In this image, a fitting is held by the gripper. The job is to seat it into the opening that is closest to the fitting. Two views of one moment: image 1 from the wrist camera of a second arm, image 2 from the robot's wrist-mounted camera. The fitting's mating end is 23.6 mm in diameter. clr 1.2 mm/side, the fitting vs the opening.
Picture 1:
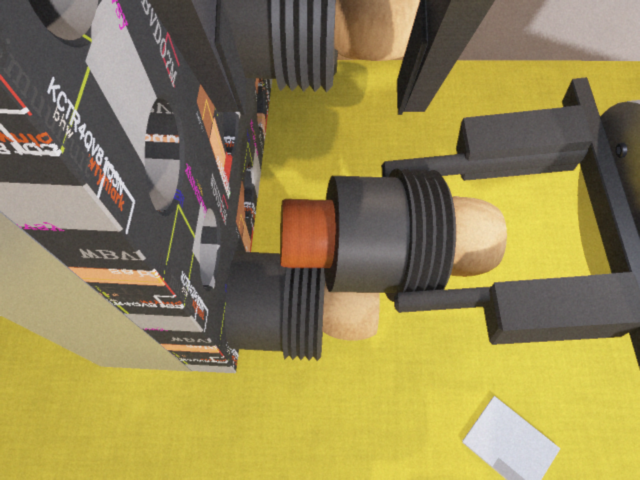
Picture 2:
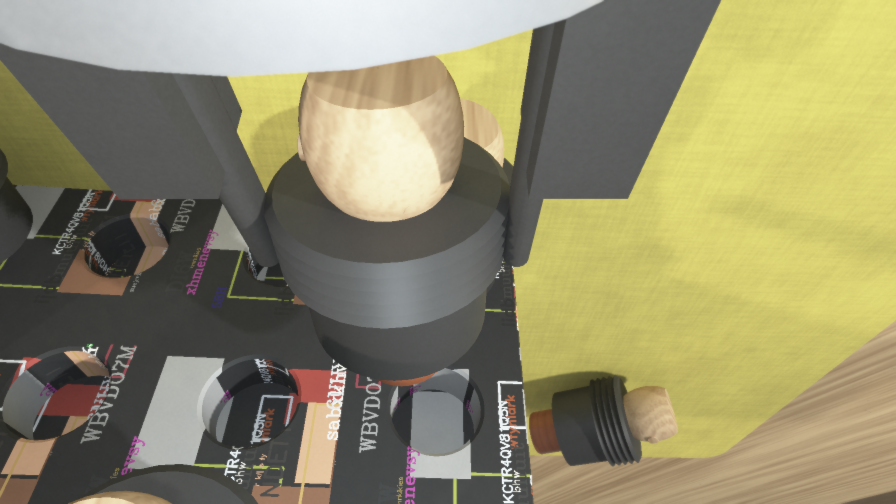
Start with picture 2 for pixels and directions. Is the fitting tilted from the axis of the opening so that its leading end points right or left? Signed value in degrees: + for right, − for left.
5

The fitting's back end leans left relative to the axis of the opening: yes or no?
Yes

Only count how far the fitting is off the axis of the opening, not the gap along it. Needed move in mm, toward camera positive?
5.8 mm

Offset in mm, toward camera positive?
-5.8 mm

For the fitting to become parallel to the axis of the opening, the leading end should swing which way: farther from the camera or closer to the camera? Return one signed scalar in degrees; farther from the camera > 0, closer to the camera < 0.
6

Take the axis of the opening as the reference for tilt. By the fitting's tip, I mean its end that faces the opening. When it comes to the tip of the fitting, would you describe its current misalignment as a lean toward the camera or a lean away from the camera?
Toward
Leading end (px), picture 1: (281, 232)
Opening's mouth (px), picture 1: (211, 248)
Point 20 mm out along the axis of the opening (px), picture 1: (272, 251)
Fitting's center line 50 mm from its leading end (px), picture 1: (421, 236)
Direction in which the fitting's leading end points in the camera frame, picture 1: [-0.99, -0.02, -0.12]
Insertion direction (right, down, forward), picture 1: [-1.00, -0.05, 0.02]
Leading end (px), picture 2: (404, 348)
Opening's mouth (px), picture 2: (436, 406)
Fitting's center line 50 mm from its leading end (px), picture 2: (389, 199)
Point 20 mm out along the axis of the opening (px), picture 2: (441, 375)
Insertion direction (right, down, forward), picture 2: [-0.09, 0.62, 0.78]
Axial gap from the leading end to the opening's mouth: 21.6 mm
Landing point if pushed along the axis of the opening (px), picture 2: (402, 384)
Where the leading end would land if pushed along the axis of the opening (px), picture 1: (218, 229)

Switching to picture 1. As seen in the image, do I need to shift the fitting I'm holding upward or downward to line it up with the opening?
downward

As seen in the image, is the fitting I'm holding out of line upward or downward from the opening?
upward
